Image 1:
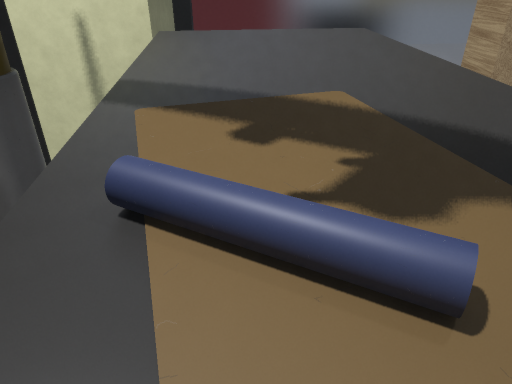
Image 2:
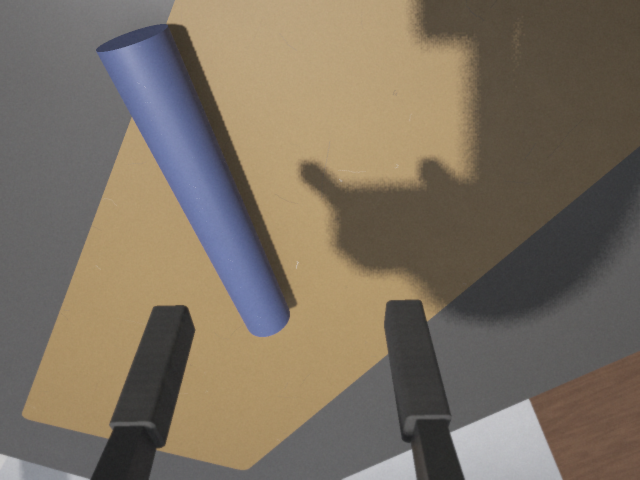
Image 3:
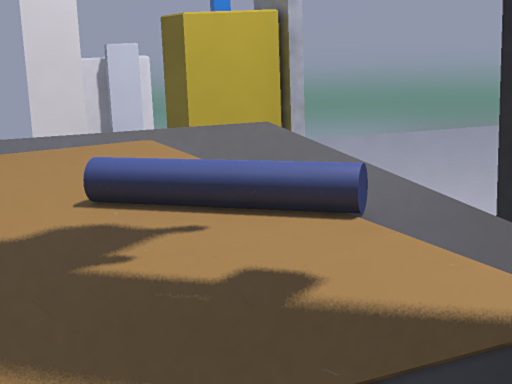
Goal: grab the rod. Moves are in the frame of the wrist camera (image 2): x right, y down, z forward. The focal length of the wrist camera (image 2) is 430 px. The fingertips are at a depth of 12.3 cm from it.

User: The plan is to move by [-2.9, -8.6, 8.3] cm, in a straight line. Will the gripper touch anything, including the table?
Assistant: Yes

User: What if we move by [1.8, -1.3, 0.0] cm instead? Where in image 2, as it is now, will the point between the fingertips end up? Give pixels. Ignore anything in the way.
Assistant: [351, 271]

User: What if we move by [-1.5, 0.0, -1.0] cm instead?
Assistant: [228, 322]

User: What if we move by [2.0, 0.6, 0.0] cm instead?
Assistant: [359, 336]

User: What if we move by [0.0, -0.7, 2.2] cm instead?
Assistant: [293, 284]
